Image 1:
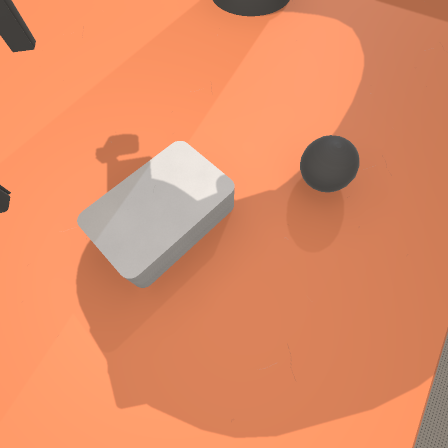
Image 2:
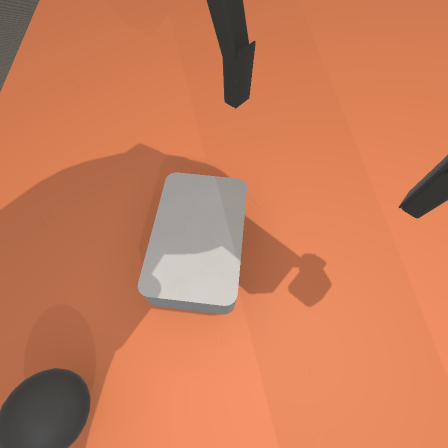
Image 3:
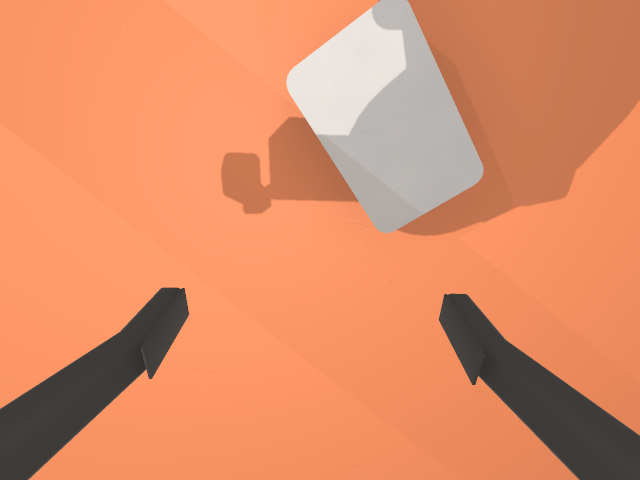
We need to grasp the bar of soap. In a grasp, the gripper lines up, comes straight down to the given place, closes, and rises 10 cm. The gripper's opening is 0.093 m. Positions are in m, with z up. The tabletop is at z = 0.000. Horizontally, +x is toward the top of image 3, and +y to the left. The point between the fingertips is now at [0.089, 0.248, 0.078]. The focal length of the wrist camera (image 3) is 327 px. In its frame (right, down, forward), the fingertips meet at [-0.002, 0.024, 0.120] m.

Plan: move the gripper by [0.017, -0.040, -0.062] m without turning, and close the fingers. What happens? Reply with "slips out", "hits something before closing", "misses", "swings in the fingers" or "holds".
slips out

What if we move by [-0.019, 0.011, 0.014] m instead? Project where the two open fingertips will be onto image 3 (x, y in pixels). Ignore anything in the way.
[151, 370] and [415, 375]

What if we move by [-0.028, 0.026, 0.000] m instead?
[133, 360] and [365, 364]

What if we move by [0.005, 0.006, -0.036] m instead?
[201, 245] and [403, 250]

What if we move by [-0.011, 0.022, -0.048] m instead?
[182, 264] and [363, 269]

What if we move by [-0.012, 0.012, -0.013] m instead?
[175, 306] and [398, 311]

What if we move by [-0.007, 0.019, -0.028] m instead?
[169, 276] and [375, 281]

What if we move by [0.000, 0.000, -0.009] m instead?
[195, 287] and [433, 293]

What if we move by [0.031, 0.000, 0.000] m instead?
[171, 223] and [455, 230]
